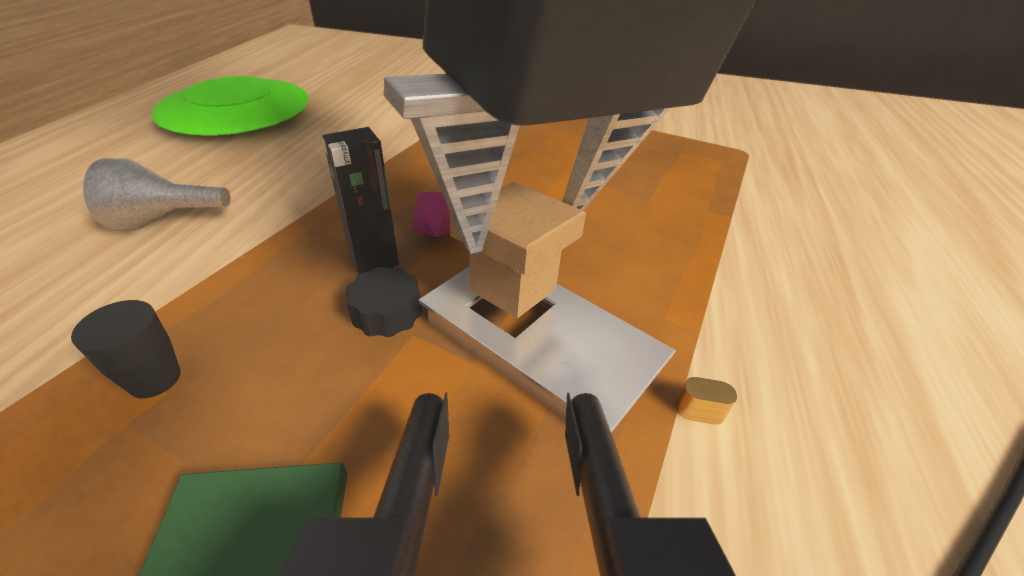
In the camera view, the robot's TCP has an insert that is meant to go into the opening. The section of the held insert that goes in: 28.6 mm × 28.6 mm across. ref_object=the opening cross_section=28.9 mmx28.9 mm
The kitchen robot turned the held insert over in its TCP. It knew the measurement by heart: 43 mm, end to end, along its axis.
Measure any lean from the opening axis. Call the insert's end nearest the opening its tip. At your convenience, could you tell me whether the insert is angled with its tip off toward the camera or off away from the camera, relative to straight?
Toward

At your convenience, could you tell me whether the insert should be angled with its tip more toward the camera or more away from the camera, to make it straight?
Away

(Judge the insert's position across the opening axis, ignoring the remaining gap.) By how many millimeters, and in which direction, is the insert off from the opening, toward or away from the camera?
3.7 mm away from the camera

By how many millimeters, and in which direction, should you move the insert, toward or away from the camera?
3.7 mm toward the camera

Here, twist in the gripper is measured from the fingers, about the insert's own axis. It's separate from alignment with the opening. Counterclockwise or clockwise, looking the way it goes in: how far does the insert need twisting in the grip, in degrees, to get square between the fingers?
clockwise, 14.3 degrees
